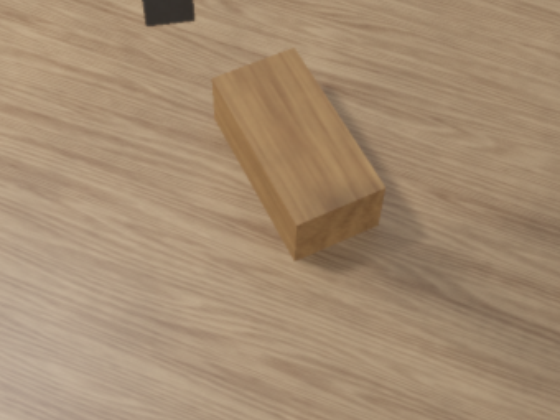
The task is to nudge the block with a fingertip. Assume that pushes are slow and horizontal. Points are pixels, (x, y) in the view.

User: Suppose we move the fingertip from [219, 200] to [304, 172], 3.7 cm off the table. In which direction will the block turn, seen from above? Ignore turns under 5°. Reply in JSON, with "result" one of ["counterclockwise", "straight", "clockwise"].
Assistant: {"result": "counterclockwise"}
